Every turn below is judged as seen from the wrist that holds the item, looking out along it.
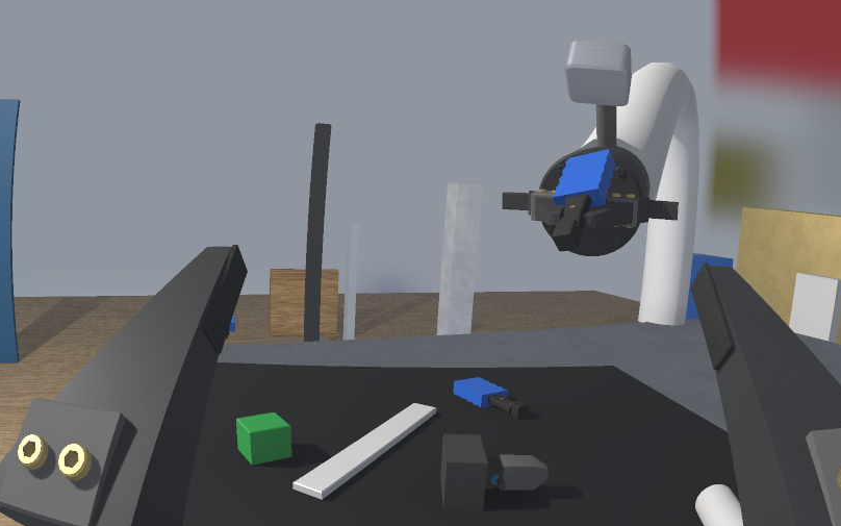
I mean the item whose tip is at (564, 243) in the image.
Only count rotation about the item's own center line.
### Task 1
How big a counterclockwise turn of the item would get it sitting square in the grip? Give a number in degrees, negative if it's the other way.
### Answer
+19
